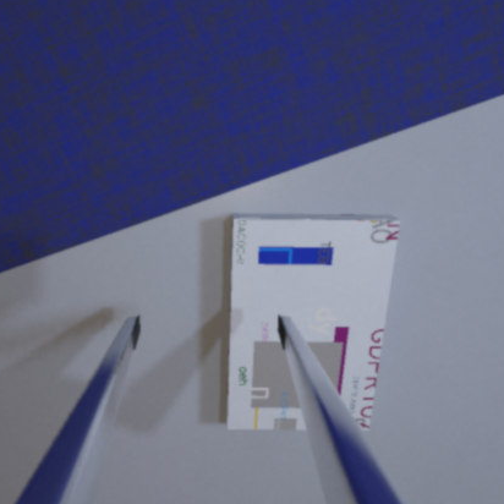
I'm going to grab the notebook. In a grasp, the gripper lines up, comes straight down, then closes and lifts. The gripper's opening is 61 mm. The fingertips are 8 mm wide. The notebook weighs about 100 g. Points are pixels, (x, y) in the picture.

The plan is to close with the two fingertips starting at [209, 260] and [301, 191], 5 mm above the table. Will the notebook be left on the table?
Yes.
